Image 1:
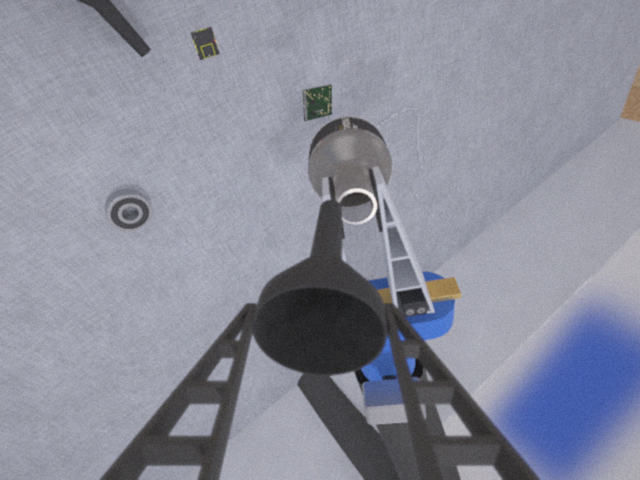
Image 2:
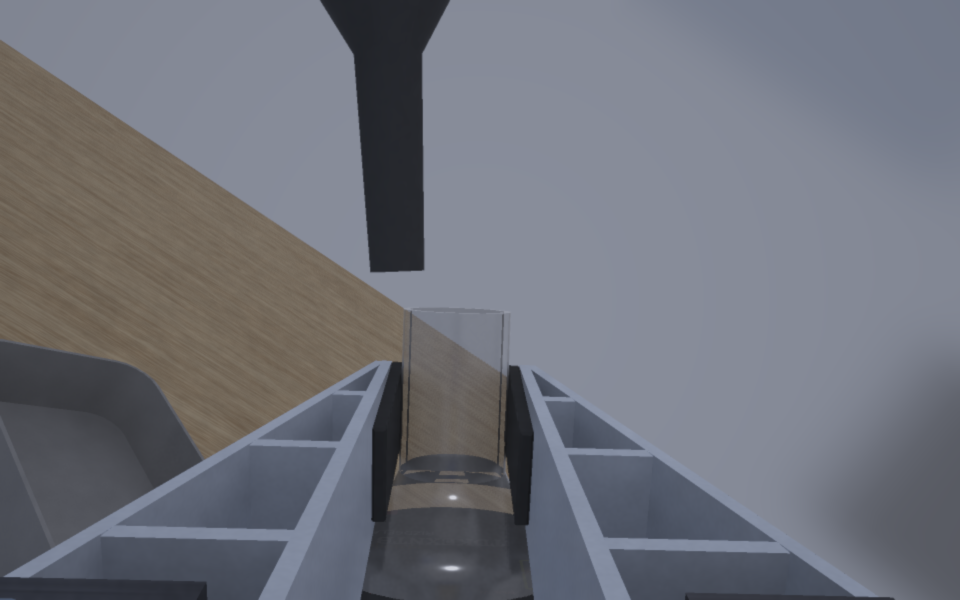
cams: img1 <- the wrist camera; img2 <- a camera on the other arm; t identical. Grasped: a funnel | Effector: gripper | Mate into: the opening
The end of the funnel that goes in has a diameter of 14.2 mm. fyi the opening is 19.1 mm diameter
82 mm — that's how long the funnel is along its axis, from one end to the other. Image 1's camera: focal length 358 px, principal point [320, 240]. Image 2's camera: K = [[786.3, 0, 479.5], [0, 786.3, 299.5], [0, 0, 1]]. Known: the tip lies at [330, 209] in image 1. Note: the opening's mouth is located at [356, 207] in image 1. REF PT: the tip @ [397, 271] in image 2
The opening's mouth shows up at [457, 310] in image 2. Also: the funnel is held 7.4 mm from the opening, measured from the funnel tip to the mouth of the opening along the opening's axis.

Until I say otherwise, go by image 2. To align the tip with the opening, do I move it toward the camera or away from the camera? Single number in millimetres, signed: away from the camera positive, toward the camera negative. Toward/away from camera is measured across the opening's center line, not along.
-7

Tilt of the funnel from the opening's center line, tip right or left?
right

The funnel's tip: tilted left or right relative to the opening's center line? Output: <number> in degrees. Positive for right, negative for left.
4

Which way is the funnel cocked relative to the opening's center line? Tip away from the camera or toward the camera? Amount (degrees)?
0 deg

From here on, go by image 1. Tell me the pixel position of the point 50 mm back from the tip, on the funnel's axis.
[324, 272]

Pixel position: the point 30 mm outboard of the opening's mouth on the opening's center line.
[361, 238]

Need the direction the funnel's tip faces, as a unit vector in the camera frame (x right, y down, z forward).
[0.07, -0.58, 0.81]

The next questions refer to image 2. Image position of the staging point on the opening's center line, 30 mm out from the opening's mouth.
[462, 161]

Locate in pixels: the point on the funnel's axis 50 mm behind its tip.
[387, 31]

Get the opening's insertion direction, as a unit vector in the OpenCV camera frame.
[-0.03, 1.00, 0.04]

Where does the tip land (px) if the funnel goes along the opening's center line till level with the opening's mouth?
[396, 306]

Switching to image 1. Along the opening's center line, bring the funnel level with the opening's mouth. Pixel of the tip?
[330, 202]
